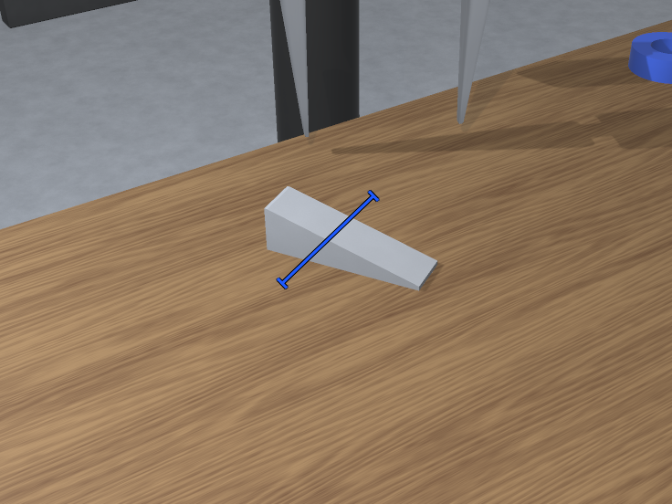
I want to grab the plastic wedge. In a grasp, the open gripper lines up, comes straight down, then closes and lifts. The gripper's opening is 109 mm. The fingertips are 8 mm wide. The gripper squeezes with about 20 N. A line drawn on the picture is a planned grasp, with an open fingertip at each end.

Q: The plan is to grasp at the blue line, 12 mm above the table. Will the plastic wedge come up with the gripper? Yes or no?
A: Yes
